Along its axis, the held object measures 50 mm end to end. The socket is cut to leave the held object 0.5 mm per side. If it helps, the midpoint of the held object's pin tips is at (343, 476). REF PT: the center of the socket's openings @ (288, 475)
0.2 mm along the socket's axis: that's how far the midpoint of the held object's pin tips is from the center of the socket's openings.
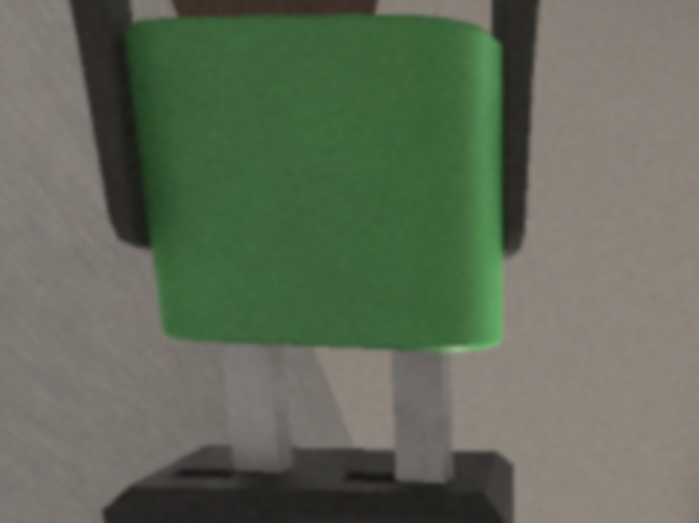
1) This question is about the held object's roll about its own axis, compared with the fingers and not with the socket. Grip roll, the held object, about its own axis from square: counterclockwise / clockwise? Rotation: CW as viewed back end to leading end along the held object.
clockwise
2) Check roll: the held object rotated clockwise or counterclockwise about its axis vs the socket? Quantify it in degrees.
10 deg clockwise
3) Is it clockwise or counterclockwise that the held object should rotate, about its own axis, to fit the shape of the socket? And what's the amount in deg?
10 deg counterclockwise
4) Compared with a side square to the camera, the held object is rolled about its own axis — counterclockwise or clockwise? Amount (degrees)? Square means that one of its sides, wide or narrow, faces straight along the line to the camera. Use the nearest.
23 deg clockwise
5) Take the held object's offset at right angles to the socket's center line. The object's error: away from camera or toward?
Toward the camera.
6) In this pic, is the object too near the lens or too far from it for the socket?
Too near
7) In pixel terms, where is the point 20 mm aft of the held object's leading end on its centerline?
(333, 316)
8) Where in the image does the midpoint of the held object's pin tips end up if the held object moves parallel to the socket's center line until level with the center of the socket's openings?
(343, 478)
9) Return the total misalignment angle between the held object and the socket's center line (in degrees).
0
